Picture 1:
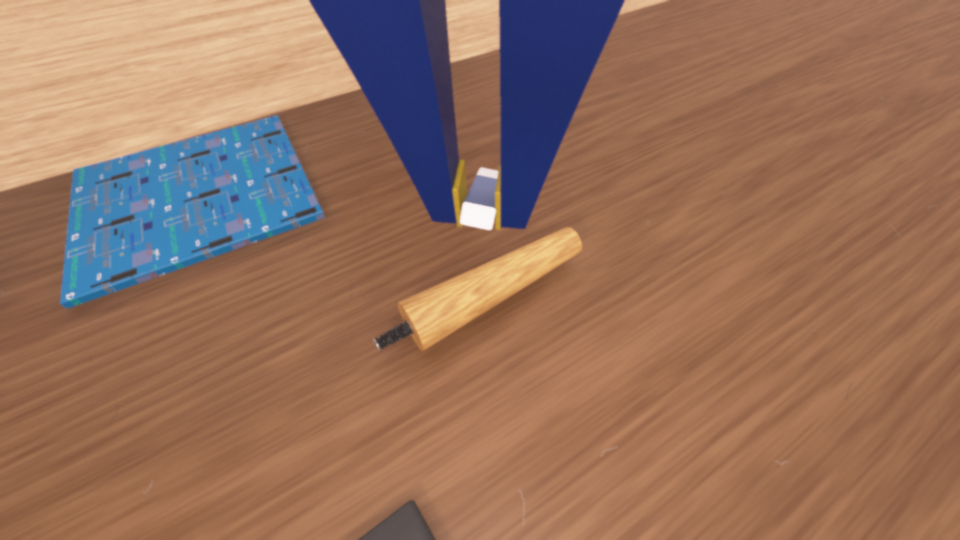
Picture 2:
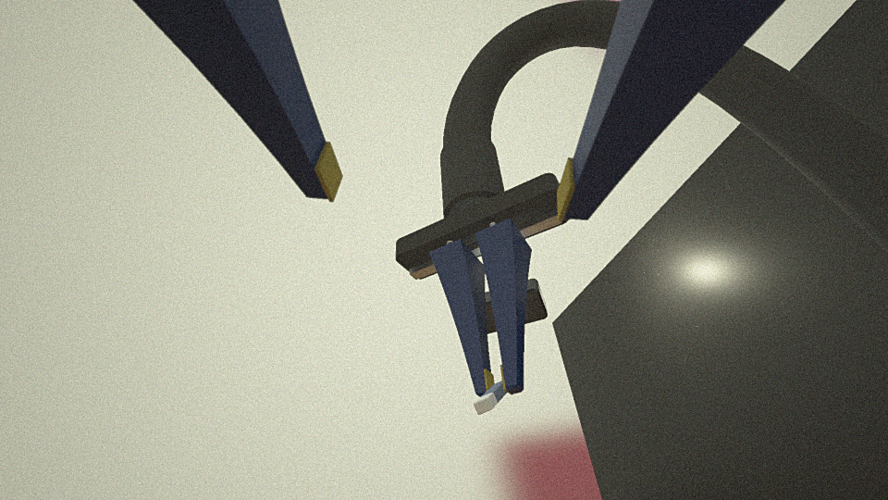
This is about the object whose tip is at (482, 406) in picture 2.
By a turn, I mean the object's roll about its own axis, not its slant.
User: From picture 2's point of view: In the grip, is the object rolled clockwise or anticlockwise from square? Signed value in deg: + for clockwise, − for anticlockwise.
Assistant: -8
